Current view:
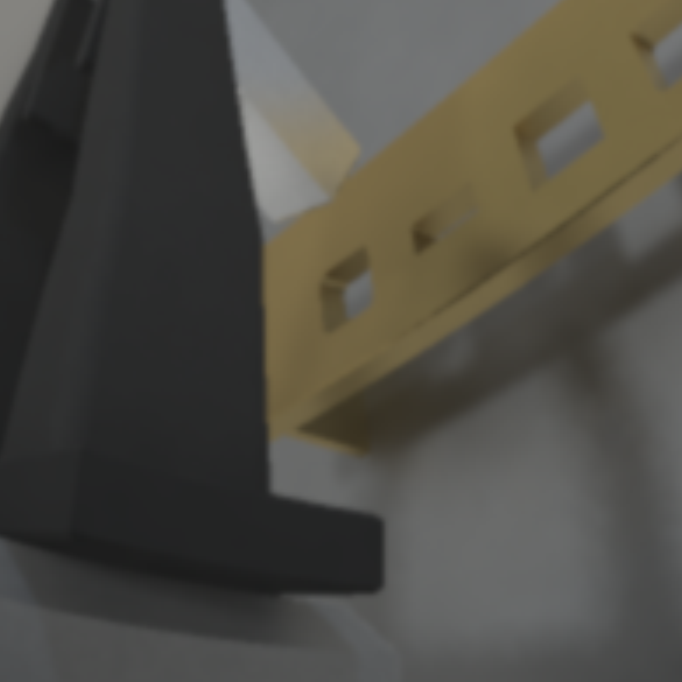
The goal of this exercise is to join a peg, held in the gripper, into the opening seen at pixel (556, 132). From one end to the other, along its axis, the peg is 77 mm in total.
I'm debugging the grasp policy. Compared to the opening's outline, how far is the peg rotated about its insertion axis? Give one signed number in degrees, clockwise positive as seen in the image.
13.7°

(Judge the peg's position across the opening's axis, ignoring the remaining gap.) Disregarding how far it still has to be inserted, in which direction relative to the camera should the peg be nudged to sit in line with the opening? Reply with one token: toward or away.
toward

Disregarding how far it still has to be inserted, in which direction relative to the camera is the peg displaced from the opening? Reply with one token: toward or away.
away

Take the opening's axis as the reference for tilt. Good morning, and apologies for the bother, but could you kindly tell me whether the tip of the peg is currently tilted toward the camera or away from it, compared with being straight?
Toward

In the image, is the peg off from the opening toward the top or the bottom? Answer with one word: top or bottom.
bottom

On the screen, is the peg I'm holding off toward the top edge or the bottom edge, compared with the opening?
bottom

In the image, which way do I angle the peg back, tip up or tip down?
Tip up

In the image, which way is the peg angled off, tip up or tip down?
Tip down
